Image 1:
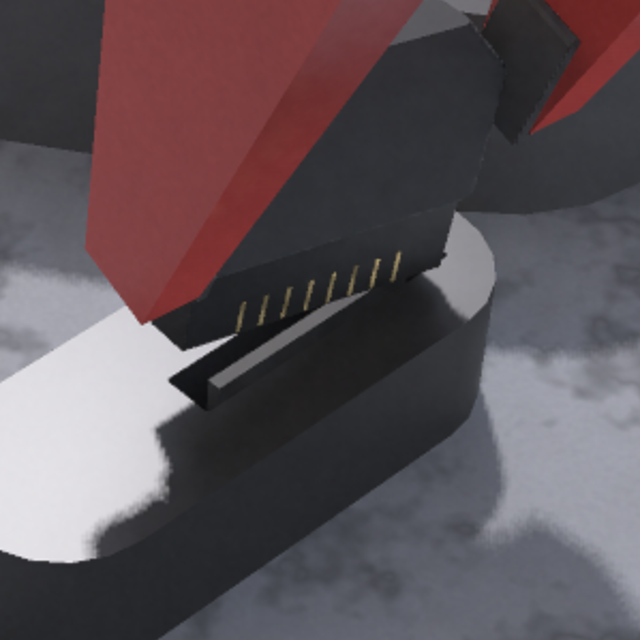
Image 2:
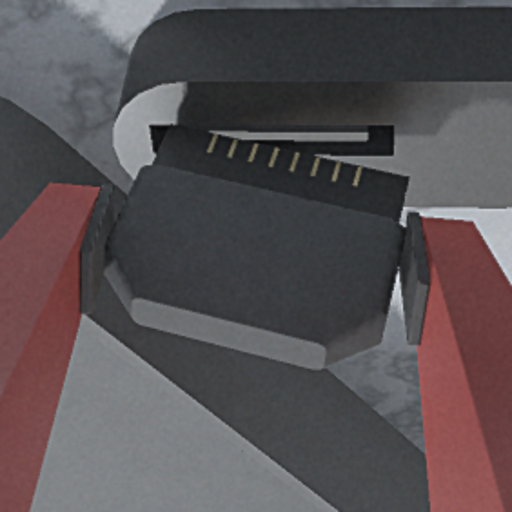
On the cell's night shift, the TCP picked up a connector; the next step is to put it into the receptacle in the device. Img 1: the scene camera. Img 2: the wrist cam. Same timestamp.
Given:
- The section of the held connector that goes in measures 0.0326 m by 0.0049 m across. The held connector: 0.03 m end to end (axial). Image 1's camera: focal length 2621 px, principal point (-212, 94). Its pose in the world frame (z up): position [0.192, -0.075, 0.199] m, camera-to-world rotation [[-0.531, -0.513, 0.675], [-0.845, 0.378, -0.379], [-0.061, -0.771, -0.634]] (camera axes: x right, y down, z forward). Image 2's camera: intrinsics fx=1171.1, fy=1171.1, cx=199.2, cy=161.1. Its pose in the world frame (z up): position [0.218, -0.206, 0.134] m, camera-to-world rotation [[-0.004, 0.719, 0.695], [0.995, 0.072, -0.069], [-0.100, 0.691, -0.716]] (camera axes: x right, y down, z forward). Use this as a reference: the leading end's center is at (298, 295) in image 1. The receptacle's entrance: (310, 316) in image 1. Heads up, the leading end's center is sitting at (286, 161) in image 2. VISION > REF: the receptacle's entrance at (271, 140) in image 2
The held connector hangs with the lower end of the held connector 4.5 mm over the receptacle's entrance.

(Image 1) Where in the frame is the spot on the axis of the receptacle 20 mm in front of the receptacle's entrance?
(324, 162)
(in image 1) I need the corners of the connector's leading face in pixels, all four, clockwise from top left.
(149, 324), (406, 241), (439, 268), (181, 354)
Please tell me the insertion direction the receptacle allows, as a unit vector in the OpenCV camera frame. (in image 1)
[0.06, 0.77, 0.63]
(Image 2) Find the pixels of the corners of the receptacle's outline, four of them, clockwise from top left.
(148, 124), (395, 125), (393, 156), (153, 154)
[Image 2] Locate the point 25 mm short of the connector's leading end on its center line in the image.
(237, 303)
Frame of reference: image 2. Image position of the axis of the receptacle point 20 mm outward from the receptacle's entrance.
(262, 248)
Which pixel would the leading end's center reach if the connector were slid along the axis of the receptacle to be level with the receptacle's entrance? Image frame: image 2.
(288, 138)
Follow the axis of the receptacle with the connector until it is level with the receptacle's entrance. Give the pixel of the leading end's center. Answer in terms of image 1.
(295, 328)
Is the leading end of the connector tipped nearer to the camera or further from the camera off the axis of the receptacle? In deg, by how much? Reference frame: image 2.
nearer, 1 deg
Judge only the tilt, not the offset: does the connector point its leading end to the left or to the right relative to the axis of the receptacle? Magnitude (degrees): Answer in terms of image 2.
right, 11 deg
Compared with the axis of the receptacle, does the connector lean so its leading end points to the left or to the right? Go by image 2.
right
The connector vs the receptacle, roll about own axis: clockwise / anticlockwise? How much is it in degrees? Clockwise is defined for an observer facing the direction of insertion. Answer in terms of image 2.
clockwise, 6 deg
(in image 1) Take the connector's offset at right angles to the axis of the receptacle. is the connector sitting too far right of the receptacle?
no
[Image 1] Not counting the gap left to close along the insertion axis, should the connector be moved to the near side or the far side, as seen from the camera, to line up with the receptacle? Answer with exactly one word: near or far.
far
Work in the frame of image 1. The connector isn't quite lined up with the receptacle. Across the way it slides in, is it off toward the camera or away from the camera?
toward
